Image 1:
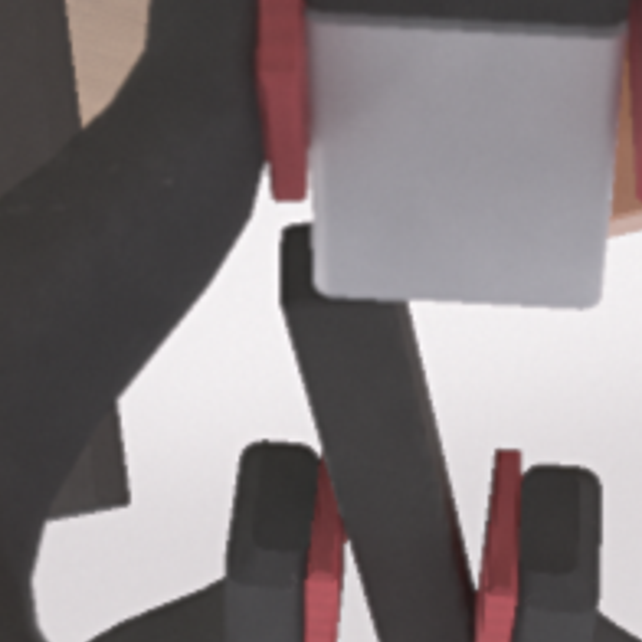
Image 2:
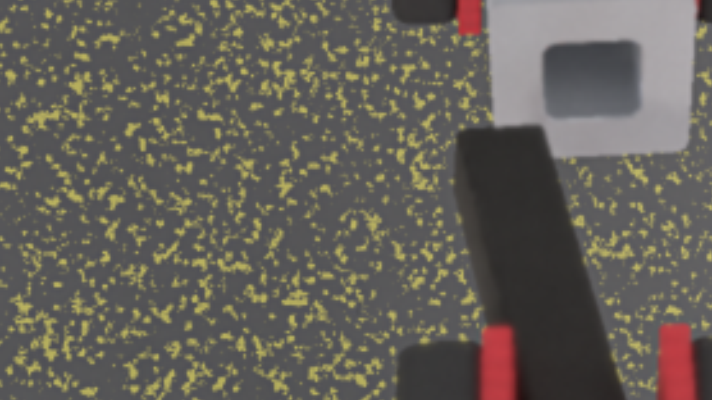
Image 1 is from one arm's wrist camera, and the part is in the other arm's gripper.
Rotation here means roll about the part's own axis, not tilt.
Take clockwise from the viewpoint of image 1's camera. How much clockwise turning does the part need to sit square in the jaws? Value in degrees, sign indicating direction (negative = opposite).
5.8
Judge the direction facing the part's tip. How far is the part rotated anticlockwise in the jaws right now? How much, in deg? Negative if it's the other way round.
5.8
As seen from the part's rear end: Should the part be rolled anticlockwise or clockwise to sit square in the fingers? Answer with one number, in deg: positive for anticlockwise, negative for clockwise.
5.8
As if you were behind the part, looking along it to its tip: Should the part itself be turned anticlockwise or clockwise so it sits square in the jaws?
Anticlockwise
